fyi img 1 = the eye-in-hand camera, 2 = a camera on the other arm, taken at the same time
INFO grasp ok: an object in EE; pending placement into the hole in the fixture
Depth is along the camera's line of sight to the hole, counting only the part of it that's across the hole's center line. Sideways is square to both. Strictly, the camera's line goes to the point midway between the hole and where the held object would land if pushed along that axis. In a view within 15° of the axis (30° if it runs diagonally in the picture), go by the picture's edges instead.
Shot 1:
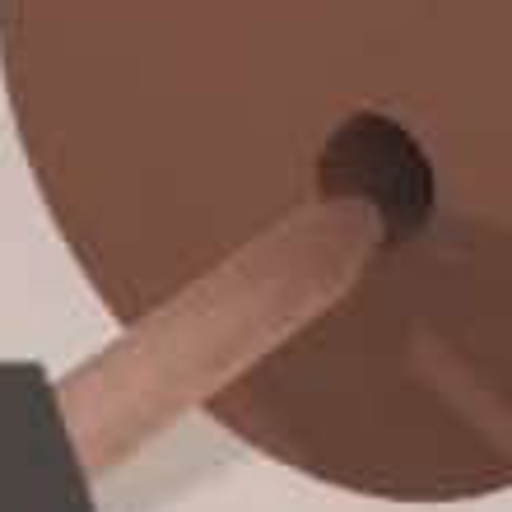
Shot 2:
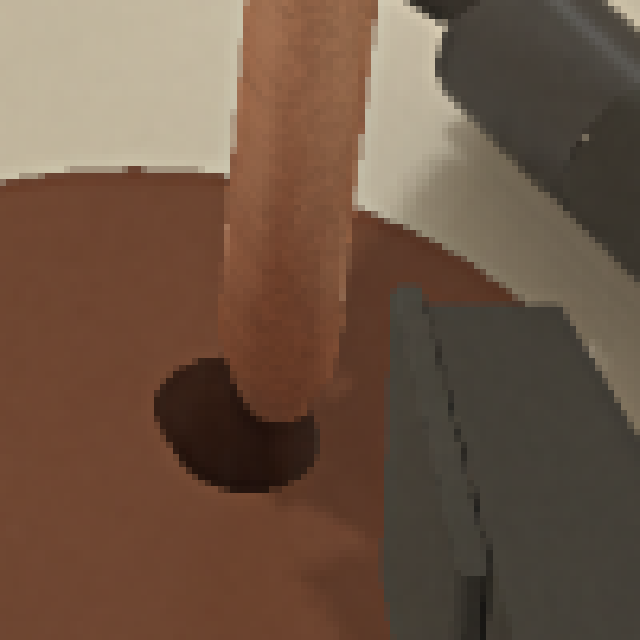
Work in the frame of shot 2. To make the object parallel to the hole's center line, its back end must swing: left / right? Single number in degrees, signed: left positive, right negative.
2
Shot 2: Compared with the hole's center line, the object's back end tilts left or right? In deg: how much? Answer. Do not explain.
2 degrees right
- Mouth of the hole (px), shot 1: [374, 182]
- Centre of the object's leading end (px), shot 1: [358, 225]
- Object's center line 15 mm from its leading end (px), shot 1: [214, 330]
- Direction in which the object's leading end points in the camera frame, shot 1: [0.69, -0.36, 0.63]
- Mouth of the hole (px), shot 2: [236, 423]
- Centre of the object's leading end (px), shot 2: [271, 393]
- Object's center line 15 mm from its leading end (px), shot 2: [291, 192]
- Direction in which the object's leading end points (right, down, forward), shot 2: [-0.03, 0.84, 0.54]
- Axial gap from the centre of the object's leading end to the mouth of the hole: 2.8 mm
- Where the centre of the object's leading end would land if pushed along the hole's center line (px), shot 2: [269, 428]
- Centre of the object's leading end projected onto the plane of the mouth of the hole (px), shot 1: [384, 208]
